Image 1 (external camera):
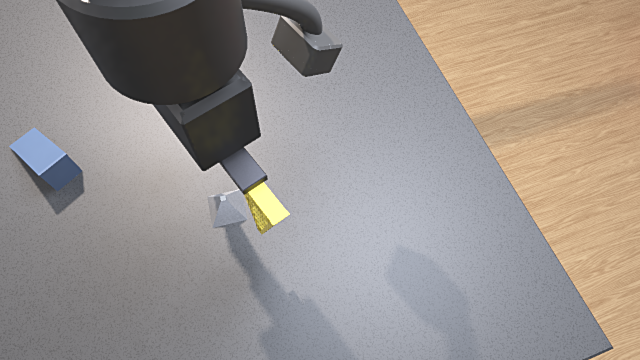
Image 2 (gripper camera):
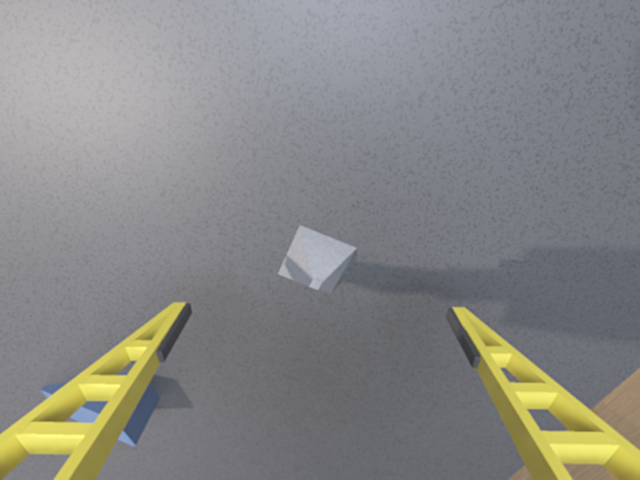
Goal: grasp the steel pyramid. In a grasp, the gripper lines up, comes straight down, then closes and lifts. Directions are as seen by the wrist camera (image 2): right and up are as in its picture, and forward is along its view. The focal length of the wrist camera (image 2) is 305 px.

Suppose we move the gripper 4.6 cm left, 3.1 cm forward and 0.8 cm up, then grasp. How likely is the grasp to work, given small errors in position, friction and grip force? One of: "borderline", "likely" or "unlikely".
unlikely

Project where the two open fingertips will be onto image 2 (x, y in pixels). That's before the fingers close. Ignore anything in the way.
(122, 275) and (322, 279)
